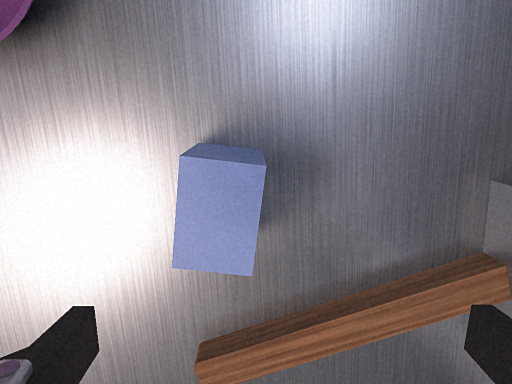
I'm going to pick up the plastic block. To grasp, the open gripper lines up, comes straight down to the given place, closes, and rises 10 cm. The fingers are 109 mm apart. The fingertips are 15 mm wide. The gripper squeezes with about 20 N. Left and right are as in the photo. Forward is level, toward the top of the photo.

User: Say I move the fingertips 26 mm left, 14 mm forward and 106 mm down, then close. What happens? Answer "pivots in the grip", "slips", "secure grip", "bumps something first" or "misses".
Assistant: secure grip
